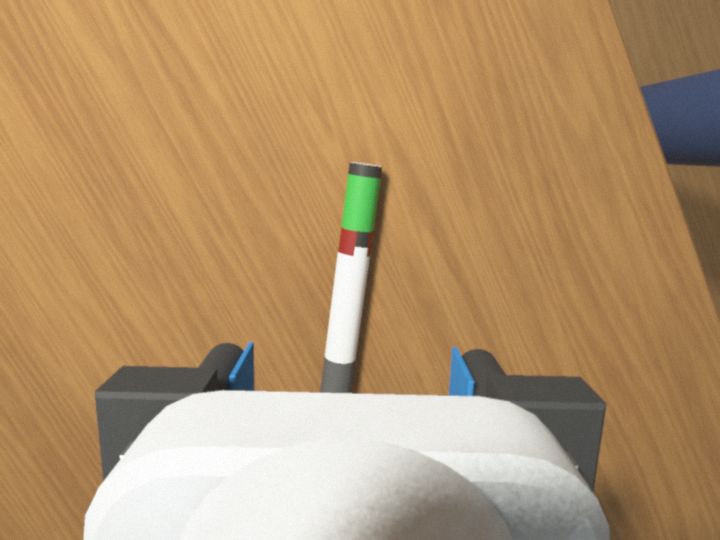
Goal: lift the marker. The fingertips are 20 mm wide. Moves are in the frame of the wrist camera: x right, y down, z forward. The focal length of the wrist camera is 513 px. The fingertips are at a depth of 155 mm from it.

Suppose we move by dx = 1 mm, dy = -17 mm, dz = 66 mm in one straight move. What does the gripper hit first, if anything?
Nothing

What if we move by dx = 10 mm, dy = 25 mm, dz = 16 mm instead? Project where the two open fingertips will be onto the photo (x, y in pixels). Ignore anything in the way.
[295, 438] and [472, 442]

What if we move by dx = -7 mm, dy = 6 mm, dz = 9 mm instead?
[238, 386] and [423, 391]
